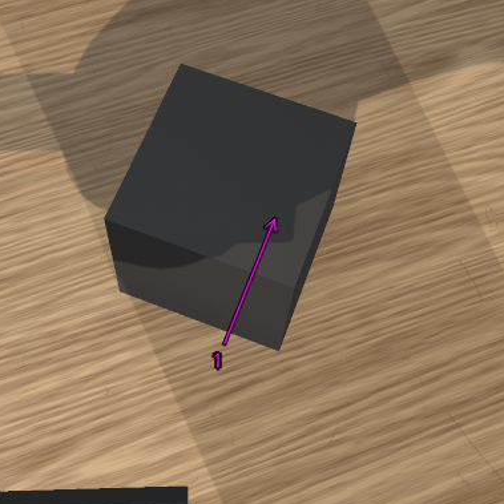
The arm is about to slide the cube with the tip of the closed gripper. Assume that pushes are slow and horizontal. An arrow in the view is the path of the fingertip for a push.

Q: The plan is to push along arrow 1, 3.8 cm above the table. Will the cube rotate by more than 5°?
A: Yes.
